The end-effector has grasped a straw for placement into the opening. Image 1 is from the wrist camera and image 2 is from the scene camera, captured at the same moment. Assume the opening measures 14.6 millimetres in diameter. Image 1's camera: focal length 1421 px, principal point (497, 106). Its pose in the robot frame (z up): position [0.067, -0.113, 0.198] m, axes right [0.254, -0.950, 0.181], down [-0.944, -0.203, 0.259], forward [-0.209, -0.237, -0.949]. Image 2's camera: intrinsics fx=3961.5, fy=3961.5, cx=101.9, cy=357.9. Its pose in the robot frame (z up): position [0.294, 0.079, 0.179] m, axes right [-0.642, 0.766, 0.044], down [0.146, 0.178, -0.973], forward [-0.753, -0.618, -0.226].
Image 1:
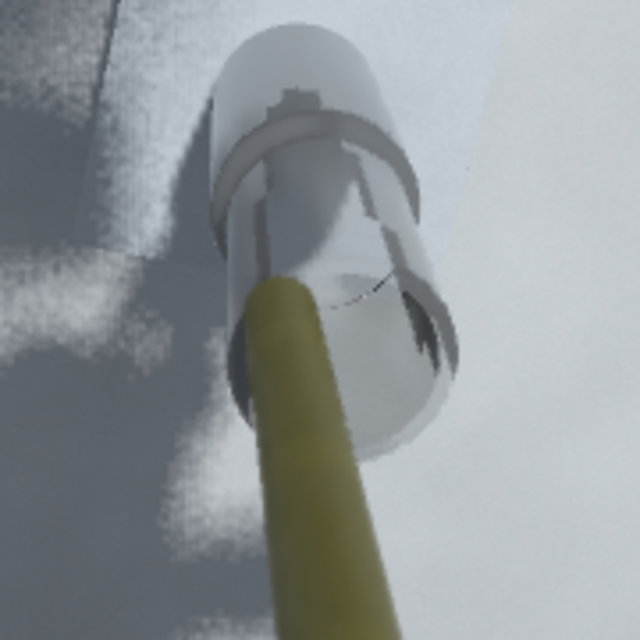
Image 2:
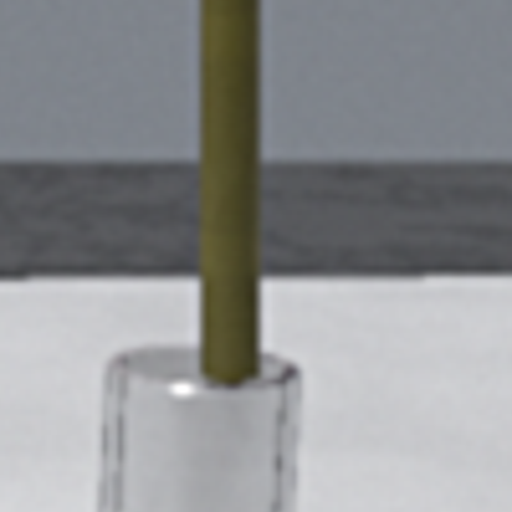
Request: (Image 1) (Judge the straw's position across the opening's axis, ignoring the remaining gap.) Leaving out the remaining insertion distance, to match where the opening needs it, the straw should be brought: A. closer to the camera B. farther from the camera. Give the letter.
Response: B

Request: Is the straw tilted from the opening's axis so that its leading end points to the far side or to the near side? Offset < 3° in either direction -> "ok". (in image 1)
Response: Far side

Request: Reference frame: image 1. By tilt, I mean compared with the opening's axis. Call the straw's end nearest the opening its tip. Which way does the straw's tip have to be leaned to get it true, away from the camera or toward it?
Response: Toward
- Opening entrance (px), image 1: (344, 364)
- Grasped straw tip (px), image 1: (280, 310)
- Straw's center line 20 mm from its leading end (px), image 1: (299, 418)
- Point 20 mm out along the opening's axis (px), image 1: (370, 501)
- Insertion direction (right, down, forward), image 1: [-0.18, -0.26, 0.95]
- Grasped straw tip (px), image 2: (230, 374)
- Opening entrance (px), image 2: (203, 365)
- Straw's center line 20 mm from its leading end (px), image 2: (230, 151)
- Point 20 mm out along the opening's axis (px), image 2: (215, 144)
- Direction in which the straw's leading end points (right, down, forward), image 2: [0.01, 0.96, 0.28]
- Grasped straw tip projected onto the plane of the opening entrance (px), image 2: (229, 384)
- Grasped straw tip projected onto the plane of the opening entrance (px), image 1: (279, 306)

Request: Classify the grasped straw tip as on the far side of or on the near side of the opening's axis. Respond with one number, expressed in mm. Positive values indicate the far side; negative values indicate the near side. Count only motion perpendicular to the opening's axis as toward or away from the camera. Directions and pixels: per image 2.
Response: -6.5

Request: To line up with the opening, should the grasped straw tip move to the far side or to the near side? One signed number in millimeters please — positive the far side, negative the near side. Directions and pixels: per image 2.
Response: 6.5

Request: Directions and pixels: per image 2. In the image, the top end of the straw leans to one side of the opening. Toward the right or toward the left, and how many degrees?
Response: Toward the left, 2.9°

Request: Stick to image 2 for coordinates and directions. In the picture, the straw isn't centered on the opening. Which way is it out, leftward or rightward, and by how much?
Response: Rightward, 2.4 mm

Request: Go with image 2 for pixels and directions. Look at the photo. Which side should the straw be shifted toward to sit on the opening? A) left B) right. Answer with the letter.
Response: A
